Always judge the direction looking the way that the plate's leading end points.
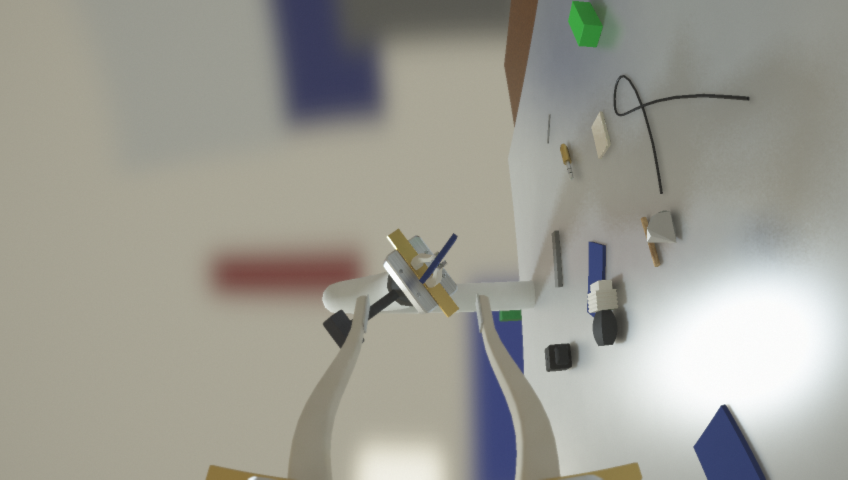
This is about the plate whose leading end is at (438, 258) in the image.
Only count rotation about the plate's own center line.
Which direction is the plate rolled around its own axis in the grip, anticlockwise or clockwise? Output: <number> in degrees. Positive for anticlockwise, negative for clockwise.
-17
